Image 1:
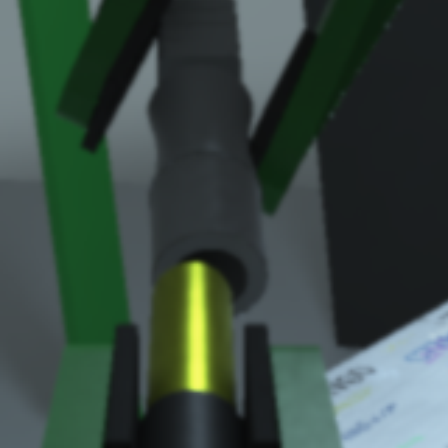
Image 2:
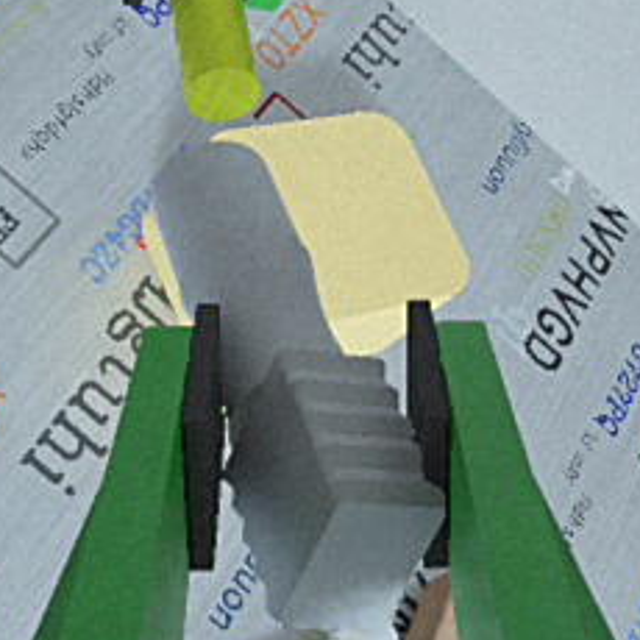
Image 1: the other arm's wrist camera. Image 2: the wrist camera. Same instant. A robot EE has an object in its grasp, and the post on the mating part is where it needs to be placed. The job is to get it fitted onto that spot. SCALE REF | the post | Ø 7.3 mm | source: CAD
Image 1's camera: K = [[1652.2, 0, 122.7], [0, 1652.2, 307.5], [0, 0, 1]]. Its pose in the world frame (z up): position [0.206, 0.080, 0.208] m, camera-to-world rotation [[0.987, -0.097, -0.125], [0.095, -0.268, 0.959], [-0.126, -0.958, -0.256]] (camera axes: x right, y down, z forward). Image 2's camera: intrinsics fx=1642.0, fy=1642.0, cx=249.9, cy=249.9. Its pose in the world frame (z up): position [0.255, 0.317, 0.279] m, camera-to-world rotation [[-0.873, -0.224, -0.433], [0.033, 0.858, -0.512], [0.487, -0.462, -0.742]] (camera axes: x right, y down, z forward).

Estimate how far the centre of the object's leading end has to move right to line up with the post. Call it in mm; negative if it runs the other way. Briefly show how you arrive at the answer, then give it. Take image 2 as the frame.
Leading end at (210,189), post at (222,95)
Gap along the axis ≈ 10.2 mm
Pushed straight on, it lands at (196,108)
Its miss has a component of 27.9 px left
Scale that way ≈ 10.5 px/mm
Offset = 27.9 / 10.5 = 2.7 mm
Answer: 2.7
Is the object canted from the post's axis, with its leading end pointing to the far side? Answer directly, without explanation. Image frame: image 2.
Yes
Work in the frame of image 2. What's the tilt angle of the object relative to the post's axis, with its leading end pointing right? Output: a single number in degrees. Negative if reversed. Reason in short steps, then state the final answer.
Leading end at (210,189)
30 mm back along its center line: (299,413)
If it were straight, that would be at (256,473)
The difference has a component of 51.8 px right
At about 12.59 px/mm, that's 51.8 / 12.59 = 4.1 mm
Its tail end leans asin(4.1 / 30) = 8° that way, so its leading end points left
Answer: -8
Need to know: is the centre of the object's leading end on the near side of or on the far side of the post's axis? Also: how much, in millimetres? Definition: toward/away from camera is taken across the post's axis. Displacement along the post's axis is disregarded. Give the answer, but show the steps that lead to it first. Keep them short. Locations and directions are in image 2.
Image 2: leading end at (210,189), post at (222,95)
Image 1: leading end at (209,279), post at (191,299)
Let g be the gap along the axis, d the offset away from image 2's camera, and s the offset to the right in image 2
s ≈ -2.7 mm
In image 2 it looks 8.3 mm out along the axis: 0.74 g + 0.67 d + 0.01 s = 8.3
In image 1 it looks 2.0 mm out along the axis: 0.4 g - 0.81 d + 0.42 s = 2.0
Solving: g = 10.2 mm, d = 1.2 mm
Answer: Far side, 1.2 mm
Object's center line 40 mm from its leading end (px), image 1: (198,69)
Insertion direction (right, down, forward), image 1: [-0.04, 0.41, -0.91]
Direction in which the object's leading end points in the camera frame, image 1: [-0.01, 0.62, -0.78]
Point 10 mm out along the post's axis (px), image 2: (237,175)
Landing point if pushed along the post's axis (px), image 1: (211,322)
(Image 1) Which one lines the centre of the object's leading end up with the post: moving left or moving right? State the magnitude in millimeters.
Left, 1.8 mm
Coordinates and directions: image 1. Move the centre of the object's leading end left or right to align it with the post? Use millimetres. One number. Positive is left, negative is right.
1.8
